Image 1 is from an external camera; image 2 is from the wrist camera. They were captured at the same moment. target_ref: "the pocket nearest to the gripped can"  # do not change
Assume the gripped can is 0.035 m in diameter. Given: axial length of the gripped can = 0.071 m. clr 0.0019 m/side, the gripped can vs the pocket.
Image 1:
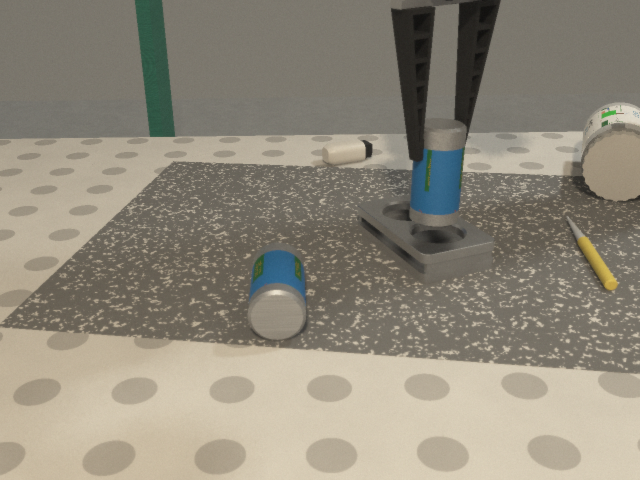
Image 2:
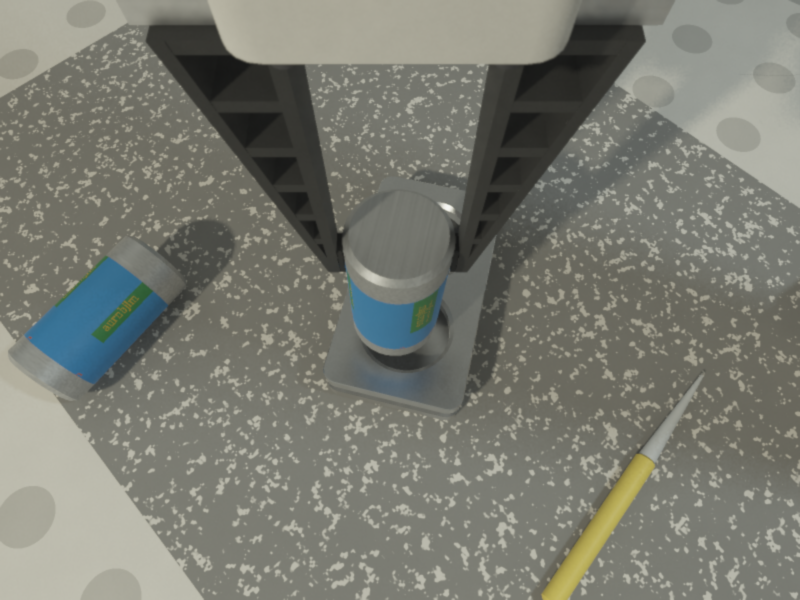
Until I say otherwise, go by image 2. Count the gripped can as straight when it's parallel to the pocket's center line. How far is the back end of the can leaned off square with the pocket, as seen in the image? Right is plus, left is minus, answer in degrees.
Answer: 2°
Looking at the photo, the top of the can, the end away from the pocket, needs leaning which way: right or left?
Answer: left
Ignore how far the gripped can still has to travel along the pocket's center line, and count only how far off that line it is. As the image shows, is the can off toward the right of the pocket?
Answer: No
